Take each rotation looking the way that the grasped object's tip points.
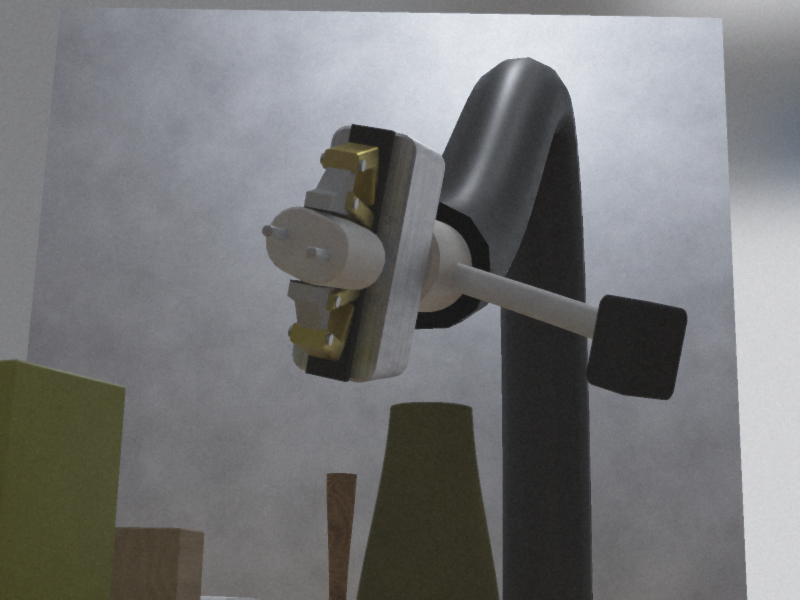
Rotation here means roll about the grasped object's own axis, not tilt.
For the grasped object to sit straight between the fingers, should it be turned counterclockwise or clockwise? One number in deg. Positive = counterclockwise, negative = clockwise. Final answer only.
-14.5
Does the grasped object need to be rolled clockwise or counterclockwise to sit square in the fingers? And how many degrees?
Clockwise, 14.5°
